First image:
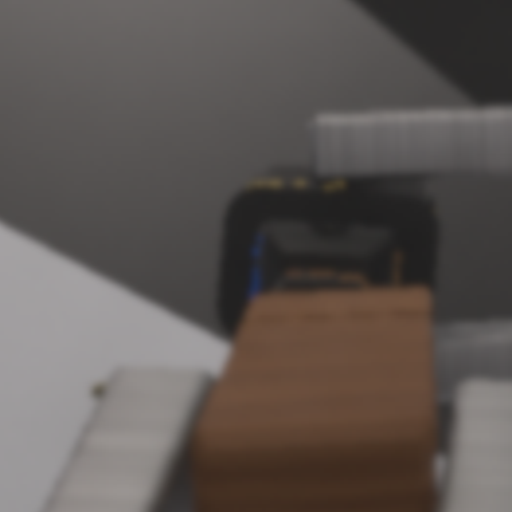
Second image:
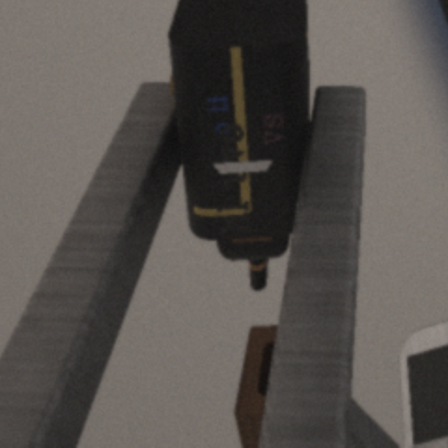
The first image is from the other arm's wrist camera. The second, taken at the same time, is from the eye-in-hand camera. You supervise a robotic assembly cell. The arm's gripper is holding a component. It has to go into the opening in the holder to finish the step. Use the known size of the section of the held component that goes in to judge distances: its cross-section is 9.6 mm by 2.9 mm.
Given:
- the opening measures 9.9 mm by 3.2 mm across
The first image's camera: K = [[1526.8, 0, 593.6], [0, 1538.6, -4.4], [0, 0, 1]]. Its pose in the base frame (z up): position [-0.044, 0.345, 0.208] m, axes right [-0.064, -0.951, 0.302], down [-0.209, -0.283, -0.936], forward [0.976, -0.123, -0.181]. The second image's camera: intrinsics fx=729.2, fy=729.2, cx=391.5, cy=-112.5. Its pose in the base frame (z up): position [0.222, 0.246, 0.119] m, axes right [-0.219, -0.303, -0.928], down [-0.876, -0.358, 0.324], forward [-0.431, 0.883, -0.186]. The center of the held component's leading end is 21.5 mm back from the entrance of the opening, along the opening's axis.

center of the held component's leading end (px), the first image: (319, 296)
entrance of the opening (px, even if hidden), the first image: (343, 344)
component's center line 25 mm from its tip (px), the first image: (330, 264)
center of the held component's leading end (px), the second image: (259, 268)
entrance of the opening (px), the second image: (269, 367)
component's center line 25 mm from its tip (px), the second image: (253, 158)
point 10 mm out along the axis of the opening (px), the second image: (262, 330)
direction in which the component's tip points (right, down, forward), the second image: [-0.02, 0.93, 0.38]
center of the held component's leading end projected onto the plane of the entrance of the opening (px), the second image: (273, 349)
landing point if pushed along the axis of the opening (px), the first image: (305, 349)

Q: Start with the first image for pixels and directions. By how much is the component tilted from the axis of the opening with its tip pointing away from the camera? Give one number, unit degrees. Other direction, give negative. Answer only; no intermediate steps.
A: -4

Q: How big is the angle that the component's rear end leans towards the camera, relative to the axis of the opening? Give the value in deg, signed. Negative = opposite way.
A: -4

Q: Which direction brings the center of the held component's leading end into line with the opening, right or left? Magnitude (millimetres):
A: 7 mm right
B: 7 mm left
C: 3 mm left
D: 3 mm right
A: D

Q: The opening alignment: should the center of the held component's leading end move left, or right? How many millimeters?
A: 3 mm right

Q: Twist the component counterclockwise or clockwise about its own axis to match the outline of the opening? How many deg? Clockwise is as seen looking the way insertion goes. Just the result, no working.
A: 6° clockwise

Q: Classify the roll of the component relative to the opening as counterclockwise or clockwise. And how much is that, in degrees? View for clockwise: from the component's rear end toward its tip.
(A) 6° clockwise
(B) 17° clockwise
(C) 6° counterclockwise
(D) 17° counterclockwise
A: C

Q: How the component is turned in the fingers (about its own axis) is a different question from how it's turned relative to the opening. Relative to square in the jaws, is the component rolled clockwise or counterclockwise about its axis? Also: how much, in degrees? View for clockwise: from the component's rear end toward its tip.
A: 6° counterclockwise

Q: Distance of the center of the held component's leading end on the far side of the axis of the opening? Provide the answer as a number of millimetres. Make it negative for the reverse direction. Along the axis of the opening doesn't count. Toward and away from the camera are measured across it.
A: 1

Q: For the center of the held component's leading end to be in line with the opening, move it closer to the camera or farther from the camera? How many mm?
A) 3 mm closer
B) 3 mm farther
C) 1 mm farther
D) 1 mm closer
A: D

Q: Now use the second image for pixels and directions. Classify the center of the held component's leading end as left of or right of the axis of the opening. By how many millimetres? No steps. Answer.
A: 1 mm right
